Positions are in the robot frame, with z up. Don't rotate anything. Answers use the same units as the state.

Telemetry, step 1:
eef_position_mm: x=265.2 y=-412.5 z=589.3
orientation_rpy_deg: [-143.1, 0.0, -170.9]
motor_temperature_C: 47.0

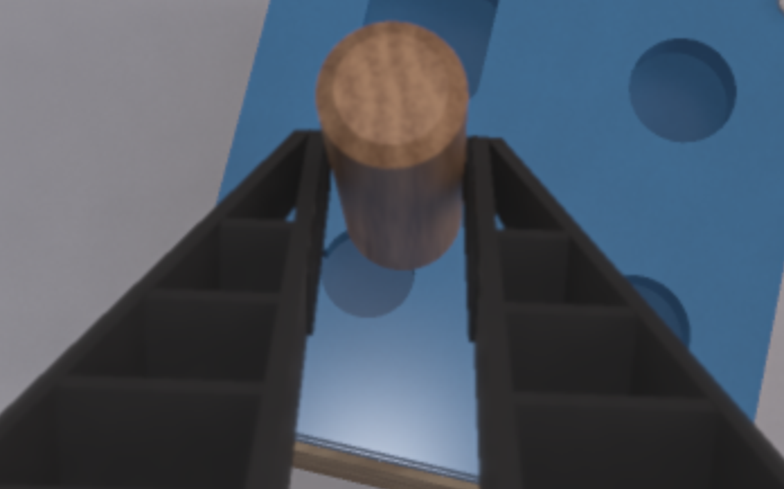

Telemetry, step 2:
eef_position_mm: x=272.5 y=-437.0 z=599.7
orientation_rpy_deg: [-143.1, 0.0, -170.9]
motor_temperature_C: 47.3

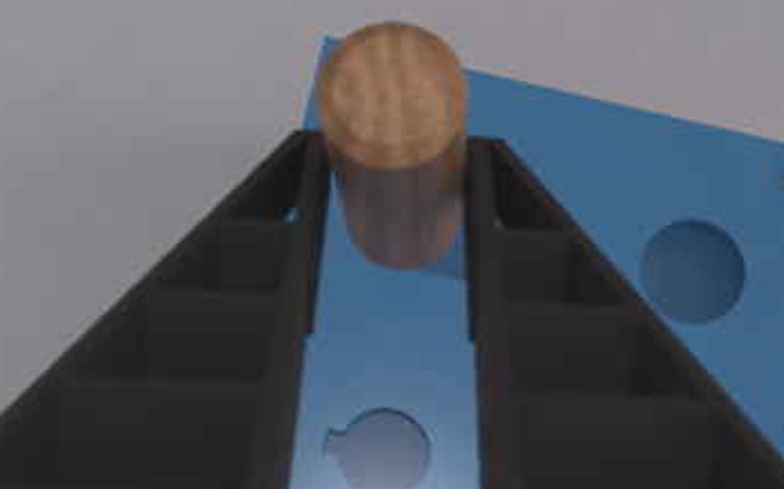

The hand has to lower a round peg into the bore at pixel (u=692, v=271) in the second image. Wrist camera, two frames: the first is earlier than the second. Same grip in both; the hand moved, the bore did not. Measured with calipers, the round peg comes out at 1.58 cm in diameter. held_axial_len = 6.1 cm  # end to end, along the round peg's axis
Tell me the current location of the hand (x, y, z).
x=272.5 y=-437.0 z=599.7
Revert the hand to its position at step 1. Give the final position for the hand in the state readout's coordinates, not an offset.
x=265.2 y=-412.5 z=589.3
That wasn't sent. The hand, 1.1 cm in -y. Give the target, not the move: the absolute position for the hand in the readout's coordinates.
x=272.5 y=-448.0 z=599.7
